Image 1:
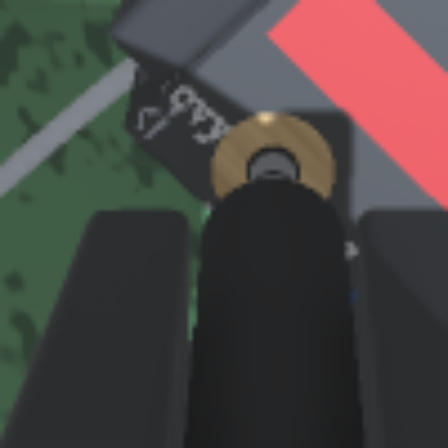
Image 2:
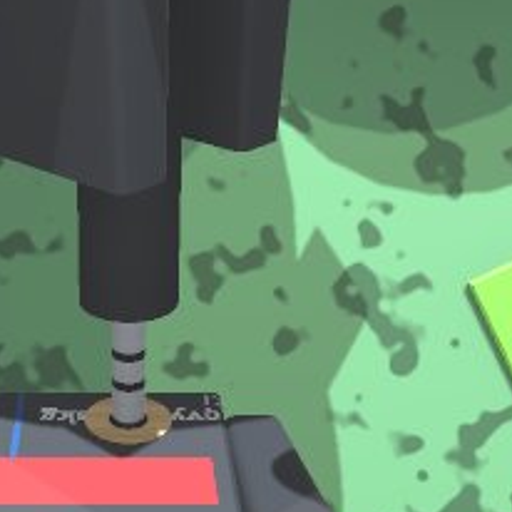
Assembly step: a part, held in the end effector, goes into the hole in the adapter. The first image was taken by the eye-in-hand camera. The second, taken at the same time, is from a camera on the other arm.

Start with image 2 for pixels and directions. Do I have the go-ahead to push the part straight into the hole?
Yes. It's lined up and straight, so slide it straight in.
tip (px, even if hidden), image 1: (273, 171)
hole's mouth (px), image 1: (273, 171)
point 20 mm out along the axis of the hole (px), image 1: (273, 280)
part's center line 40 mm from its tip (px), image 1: (274, 433)
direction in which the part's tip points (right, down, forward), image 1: [-0.02, -0.22, 0.98]
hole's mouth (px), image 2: (128, 418)
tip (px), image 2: (128, 417)
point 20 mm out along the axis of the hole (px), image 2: (129, 248)
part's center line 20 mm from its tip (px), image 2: (128, 246)
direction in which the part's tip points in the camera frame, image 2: [0.01, 0.93, 0.38]
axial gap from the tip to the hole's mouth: 0.2 mm
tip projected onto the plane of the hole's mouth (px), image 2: (128, 419)
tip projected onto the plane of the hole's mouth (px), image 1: (273, 171)
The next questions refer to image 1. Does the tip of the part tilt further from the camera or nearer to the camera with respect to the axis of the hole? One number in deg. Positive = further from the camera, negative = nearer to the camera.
-0.4
